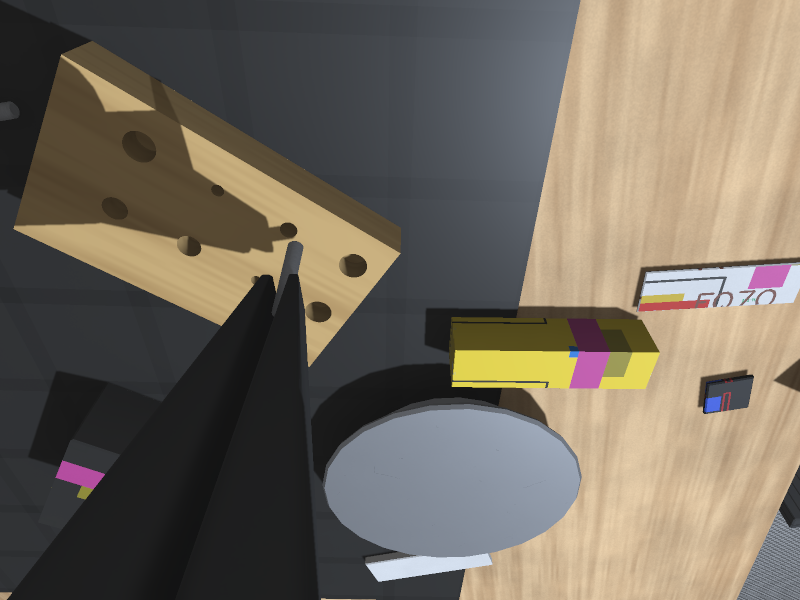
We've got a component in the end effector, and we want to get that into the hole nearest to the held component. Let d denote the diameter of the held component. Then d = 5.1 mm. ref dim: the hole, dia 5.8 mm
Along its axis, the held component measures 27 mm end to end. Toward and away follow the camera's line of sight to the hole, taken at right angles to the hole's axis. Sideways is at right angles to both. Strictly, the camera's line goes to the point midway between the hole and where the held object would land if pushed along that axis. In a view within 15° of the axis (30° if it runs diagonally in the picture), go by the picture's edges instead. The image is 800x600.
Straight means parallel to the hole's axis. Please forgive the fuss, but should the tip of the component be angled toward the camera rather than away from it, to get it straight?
No
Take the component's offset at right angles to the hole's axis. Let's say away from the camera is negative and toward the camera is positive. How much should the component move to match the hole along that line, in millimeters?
+0.8 mm
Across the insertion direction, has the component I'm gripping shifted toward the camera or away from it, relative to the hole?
It has shifted away from the camera.
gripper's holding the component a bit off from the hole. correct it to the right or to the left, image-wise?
to the left
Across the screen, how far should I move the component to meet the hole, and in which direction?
3.8 mm to the left
